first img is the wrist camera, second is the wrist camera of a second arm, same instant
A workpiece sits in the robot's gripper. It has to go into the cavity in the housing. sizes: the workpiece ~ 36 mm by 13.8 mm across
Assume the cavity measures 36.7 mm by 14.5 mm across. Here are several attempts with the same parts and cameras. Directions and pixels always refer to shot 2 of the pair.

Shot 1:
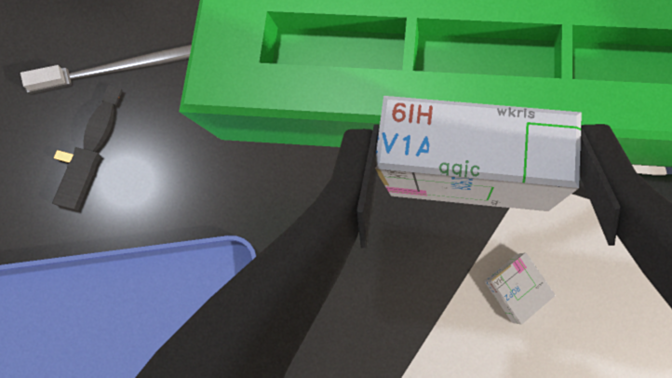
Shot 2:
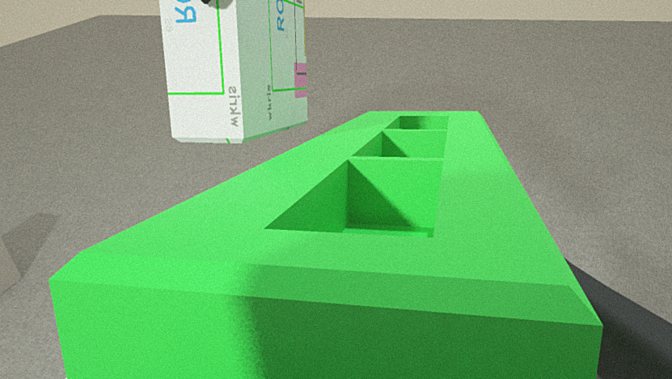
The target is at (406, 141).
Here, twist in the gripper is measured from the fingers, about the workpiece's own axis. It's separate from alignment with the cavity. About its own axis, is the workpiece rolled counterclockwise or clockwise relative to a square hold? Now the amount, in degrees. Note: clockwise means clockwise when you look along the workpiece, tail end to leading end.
6.5 deg clockwise
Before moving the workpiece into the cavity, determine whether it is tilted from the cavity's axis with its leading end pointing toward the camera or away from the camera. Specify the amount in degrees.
0.4 deg toward

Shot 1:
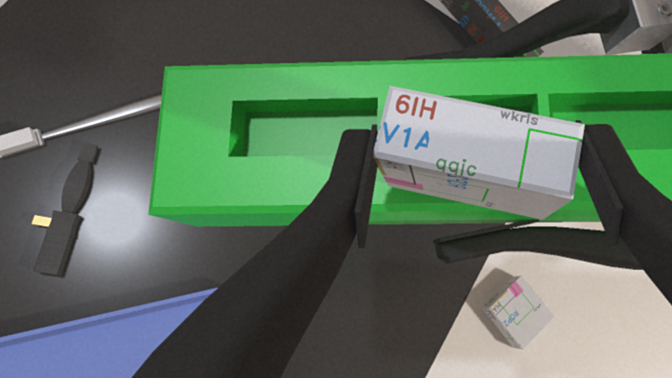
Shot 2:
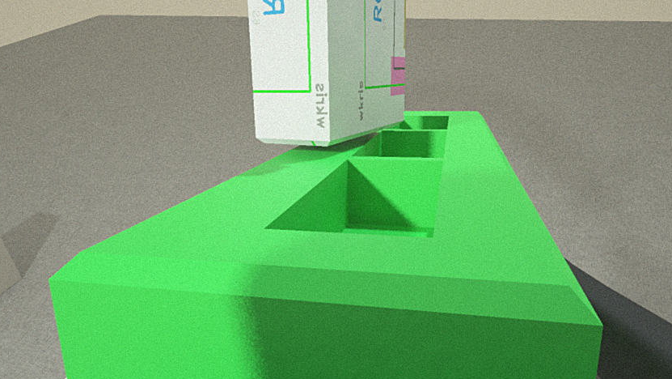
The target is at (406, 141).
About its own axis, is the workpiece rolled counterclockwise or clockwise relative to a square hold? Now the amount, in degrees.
13.1 deg clockwise
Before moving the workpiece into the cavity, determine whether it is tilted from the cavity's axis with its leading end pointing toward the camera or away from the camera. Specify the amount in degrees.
0.0 deg
